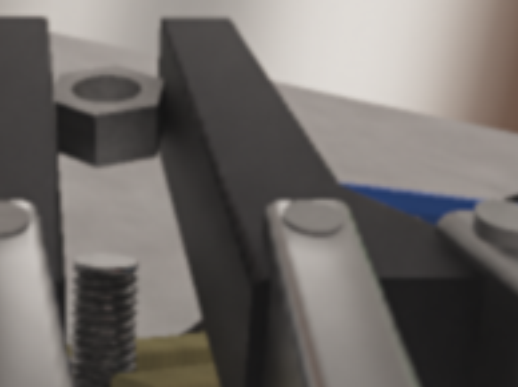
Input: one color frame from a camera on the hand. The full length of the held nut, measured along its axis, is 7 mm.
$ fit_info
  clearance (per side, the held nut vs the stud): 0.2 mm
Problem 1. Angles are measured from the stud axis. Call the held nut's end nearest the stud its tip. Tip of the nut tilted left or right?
Right

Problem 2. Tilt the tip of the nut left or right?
Left

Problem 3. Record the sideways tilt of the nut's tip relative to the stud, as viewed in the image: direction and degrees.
Right, 2.4°

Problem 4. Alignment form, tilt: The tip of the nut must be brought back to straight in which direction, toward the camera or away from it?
The tip must be brought back 20.2° toward the camera.
